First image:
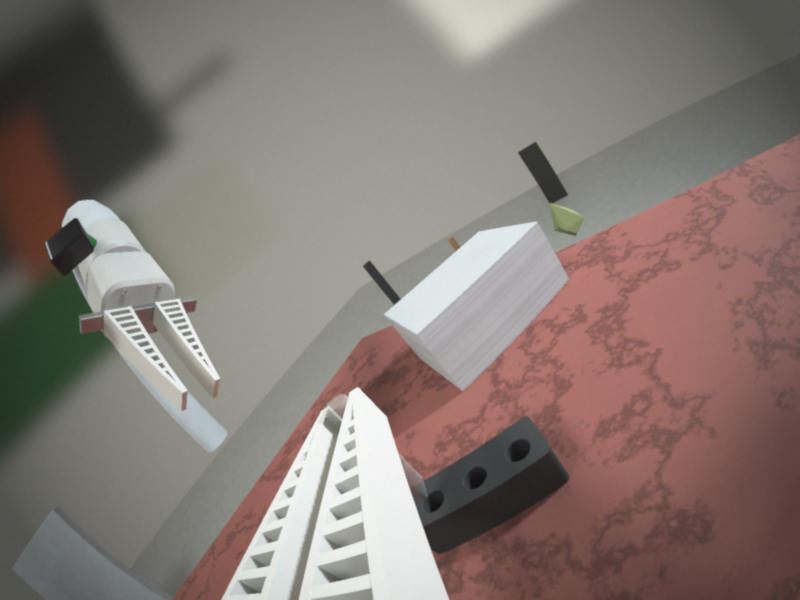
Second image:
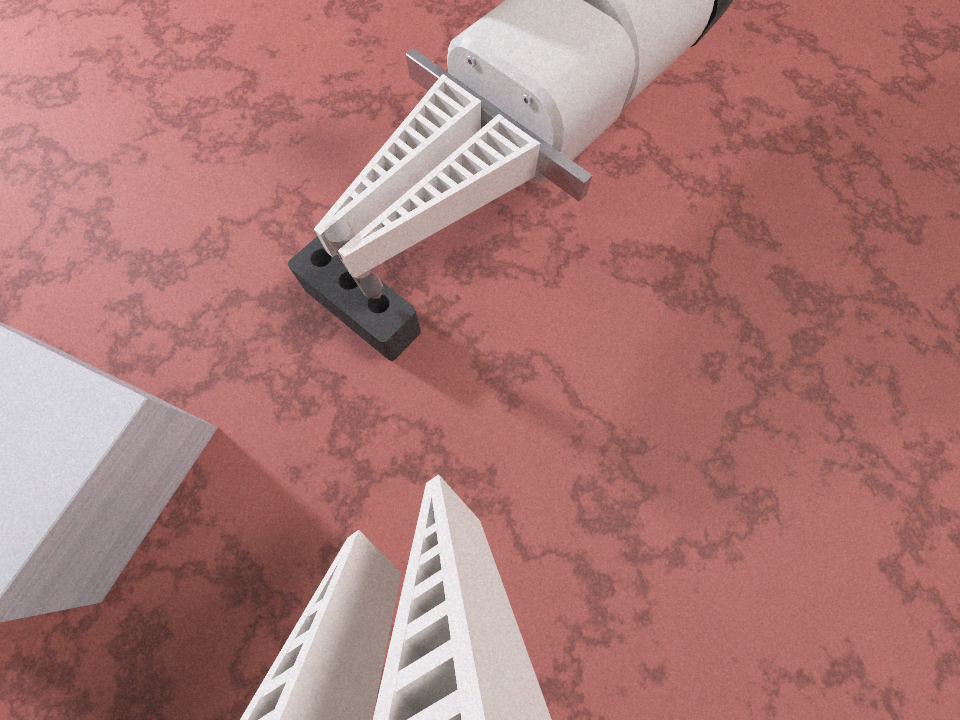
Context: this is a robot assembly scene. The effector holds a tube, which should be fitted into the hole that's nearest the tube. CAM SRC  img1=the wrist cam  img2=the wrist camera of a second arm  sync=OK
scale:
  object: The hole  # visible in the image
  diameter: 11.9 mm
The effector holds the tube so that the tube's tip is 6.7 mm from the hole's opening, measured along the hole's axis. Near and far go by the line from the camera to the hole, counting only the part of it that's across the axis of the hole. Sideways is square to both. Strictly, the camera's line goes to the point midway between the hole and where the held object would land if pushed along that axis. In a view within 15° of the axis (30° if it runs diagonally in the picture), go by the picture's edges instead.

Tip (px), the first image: (424, 497)
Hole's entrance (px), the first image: (432, 501)
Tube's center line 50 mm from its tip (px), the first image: (354, 426)
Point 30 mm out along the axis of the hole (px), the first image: (392, 470)
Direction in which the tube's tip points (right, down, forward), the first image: [0.58, 0.80, 0.18]
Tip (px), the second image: (377, 296)
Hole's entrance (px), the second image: (378, 303)
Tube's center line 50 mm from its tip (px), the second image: (347, 246)
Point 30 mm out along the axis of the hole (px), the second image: (367, 275)
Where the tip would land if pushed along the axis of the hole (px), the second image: (380, 302)
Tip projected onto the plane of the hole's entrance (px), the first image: (432, 503)
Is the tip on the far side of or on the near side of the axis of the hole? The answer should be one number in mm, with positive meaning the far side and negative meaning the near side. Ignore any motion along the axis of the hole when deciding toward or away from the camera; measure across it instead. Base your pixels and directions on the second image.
0.4
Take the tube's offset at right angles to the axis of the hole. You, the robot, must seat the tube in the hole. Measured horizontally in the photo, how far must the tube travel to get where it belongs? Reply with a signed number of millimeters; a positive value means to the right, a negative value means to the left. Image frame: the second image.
-1.0 mm
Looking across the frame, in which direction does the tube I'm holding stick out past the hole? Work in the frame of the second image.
To the right.
